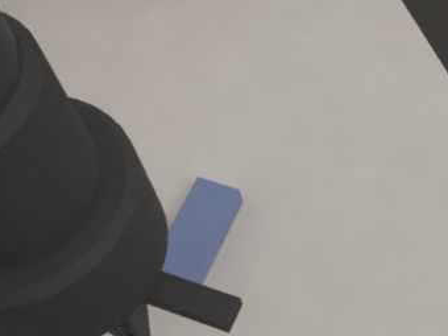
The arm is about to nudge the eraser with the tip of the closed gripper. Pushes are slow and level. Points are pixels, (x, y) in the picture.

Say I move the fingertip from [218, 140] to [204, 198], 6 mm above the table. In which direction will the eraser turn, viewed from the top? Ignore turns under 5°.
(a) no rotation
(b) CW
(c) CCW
a
